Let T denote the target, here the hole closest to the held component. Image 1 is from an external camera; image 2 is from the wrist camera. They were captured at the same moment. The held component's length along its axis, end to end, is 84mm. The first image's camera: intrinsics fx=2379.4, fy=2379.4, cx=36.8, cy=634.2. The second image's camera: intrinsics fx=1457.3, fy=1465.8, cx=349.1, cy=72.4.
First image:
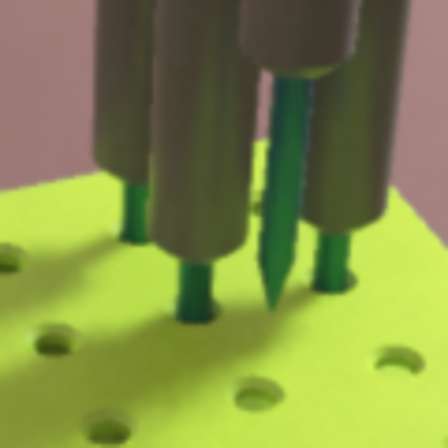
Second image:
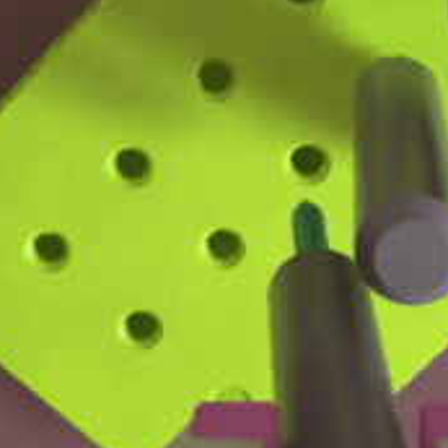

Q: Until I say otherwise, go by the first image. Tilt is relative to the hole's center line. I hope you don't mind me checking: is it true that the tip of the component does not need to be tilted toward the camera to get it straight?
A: Yes

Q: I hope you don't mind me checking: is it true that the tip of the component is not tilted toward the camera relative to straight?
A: No

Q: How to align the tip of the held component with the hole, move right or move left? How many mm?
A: Left, 1 mm

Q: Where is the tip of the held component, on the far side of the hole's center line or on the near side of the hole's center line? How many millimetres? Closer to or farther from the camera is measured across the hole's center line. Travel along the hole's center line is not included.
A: 0 mm
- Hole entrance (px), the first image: (254, 394)
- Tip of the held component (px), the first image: (271, 310)
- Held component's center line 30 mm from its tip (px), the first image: (295, 57)
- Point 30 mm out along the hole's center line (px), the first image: (273, 166)
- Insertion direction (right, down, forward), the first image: [0.00, 0.73, 0.68]
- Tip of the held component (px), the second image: (305, 201)
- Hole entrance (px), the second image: (306, 163)
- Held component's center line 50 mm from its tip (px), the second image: (329, 371)
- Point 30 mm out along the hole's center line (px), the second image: (300, 247)
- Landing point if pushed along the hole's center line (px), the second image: (307, 171)
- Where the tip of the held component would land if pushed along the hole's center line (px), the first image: (263, 396)
